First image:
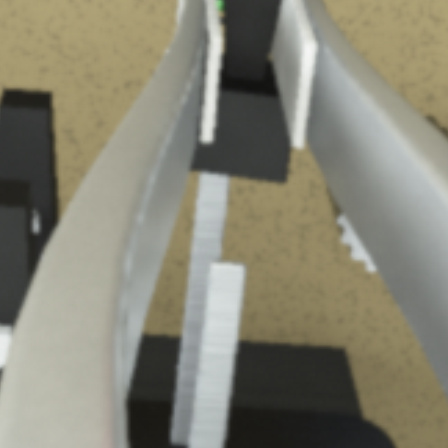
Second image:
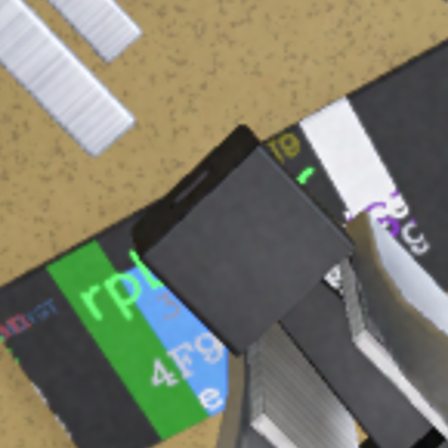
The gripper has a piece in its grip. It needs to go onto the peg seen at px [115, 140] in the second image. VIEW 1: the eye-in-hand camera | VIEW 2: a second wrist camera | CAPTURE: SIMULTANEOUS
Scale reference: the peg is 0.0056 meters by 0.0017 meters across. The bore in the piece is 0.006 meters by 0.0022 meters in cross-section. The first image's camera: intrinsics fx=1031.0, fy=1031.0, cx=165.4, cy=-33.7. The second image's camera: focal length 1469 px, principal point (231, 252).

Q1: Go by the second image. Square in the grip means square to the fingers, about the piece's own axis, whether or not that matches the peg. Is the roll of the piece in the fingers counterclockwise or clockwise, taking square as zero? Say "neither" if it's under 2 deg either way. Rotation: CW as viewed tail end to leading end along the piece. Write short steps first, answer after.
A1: Across its leading end, its midline runs from (132, 243) to (250, 130)
Square in the fingers, that would run from (132, 239) to (251, 133)
So it's rolled about 9° clockwise
So: Clockwise
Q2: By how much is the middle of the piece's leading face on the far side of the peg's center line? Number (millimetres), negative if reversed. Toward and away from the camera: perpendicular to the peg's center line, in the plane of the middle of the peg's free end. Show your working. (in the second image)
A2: The second image: leading end at (191, 187), peg at (115, 140)
The first image: leading end at (236, 156), peg at (228, 262)
Let g be the gap along the axis, d the offset away from the second image's camera, and s the offset to the right in the second image
s ≈ 2.1 mm
In the second image it looks 8.7 mm out along the axis: 0.98 g - 0.21 d = 8.7
In the first image it looks 16.3 mm out along the axis: 0.84 g + 0.55 d + 0.06 s = 16.3
Solving: g = 11.4 mm, d = 11.9 mm
So: 11.9
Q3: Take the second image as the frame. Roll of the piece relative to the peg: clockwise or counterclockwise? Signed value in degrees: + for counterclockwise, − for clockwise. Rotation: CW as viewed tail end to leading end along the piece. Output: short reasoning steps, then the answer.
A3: Across its leading end, its midline runs from (132, 243) to (250, 130)
Matched to the peg, that would run from (132, 239) to (251, 133)
So it's rolled about 9° clockwise
So: -9
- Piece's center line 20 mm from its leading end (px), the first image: (248, 42)
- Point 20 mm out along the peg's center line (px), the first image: (243, 144)
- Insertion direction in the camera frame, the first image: [-0.09, 0.95, 0.30]
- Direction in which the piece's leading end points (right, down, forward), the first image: [-0.07, 0.93, 0.35]
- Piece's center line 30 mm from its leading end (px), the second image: (382, 384)
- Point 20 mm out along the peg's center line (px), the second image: (258, 288)
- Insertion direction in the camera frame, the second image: [-0.66, -0.68, -0.31]
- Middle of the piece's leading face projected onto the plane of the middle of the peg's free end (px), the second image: (114, 106)
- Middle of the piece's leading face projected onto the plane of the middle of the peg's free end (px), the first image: (228, 219)
